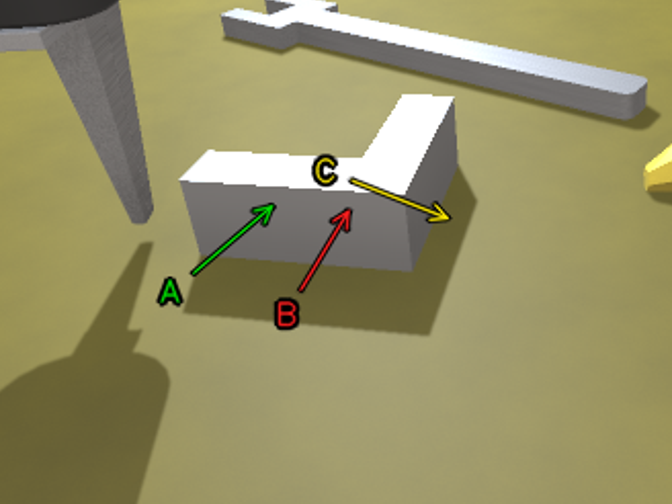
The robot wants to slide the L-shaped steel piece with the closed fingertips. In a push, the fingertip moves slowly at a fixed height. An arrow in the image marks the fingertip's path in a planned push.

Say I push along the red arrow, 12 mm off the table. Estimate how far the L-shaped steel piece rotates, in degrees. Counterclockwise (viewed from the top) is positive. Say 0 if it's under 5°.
0
